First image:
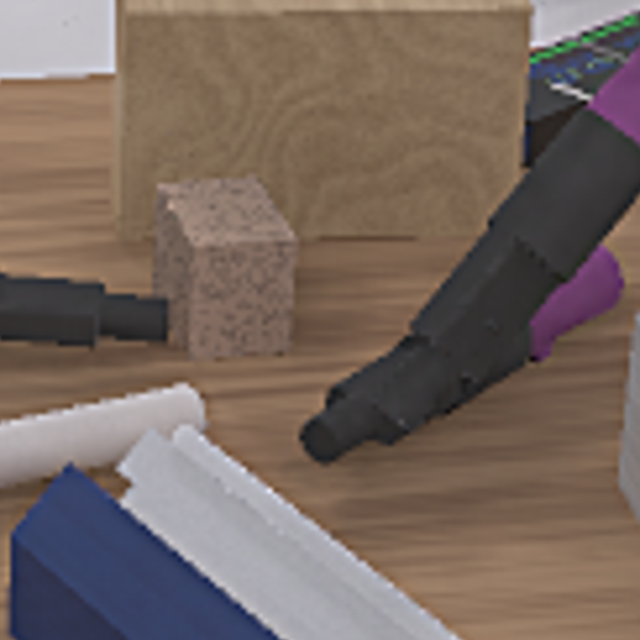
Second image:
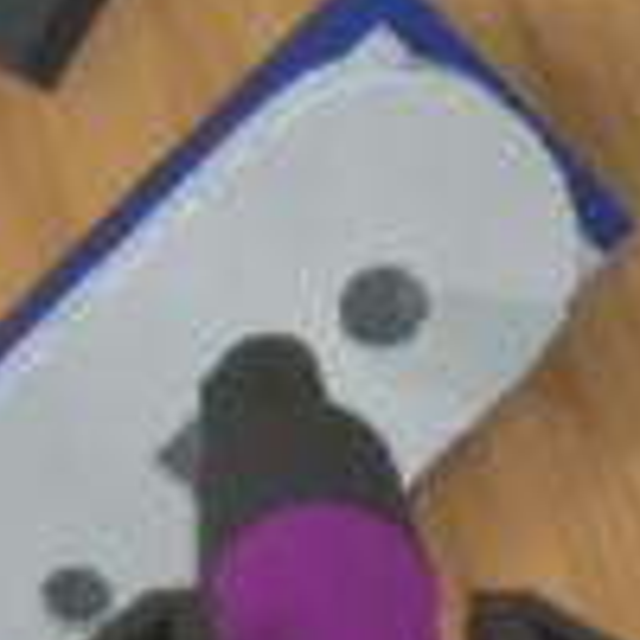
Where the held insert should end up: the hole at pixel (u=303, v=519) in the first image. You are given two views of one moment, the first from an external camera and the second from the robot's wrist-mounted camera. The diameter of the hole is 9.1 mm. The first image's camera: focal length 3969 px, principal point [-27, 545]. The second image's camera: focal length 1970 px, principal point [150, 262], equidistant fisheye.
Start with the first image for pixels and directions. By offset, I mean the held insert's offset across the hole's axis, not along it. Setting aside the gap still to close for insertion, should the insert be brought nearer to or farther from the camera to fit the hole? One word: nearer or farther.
farther
